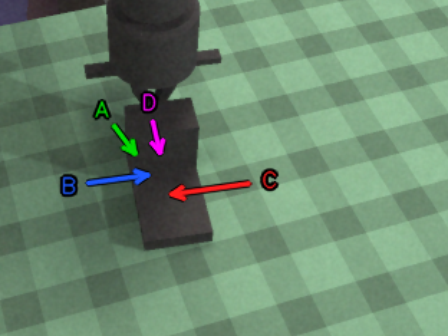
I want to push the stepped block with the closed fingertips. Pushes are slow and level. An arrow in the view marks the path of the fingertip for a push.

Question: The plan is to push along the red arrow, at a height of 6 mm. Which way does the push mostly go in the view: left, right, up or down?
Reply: left

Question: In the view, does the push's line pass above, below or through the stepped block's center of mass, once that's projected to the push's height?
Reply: Below it

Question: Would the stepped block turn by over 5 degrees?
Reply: Yes
